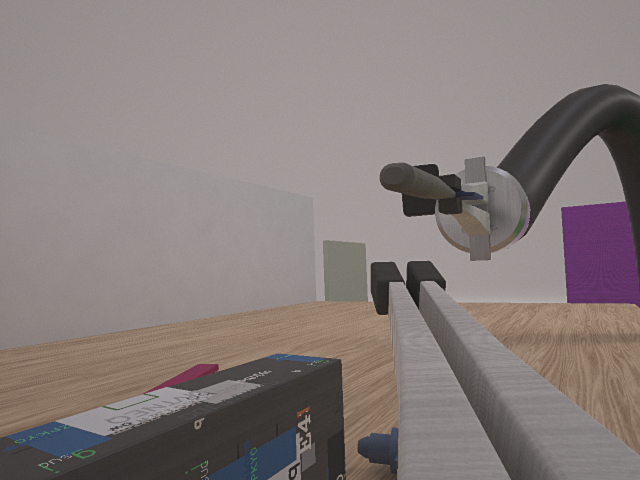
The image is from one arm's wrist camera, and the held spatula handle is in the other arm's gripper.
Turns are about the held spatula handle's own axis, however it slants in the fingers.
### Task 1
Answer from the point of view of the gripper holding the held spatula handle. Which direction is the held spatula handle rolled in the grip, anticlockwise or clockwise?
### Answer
anticlockwise
